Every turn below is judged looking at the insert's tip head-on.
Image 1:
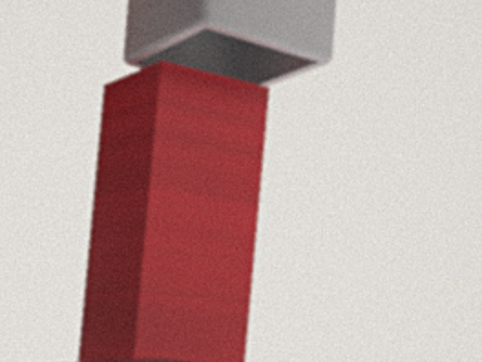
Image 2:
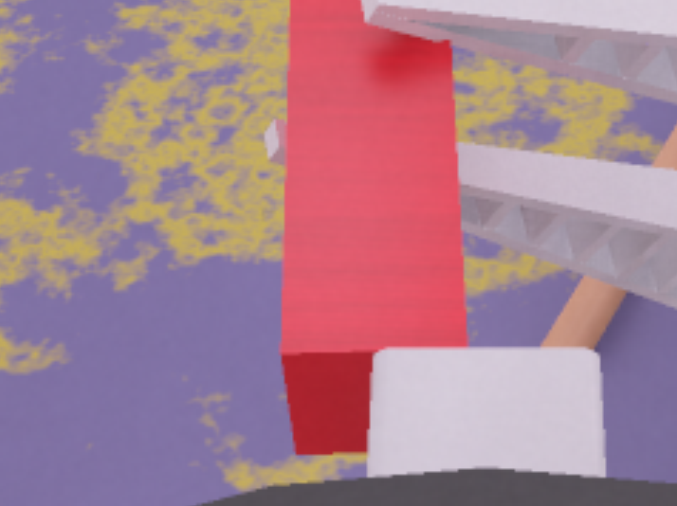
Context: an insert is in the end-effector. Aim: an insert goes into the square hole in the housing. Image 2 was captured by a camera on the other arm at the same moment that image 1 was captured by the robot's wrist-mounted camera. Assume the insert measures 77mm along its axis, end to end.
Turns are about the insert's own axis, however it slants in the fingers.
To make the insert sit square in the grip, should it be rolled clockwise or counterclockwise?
clockwise
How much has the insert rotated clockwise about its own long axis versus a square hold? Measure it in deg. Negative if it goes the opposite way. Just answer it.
-29
